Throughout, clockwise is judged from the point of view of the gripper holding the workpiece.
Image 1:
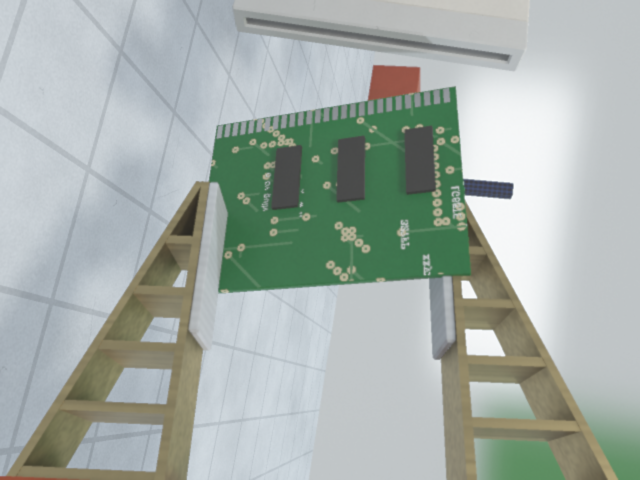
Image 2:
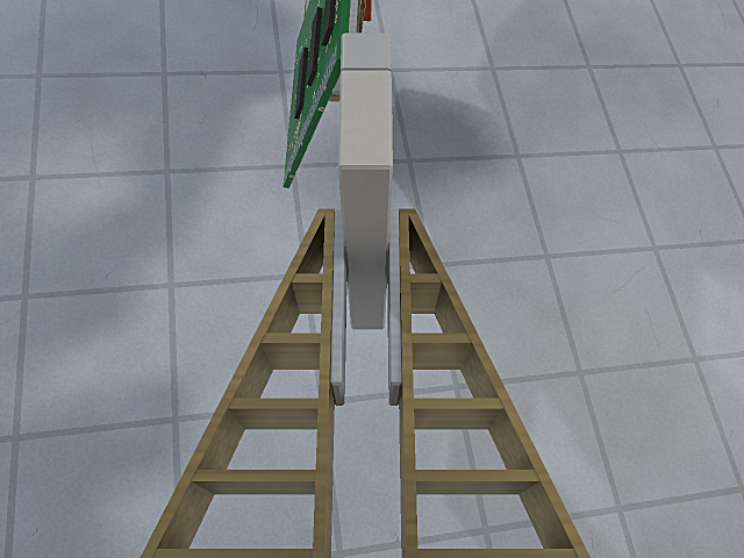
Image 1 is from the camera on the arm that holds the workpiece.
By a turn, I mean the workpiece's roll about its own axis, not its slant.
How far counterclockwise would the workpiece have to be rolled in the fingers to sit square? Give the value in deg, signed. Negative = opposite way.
-17
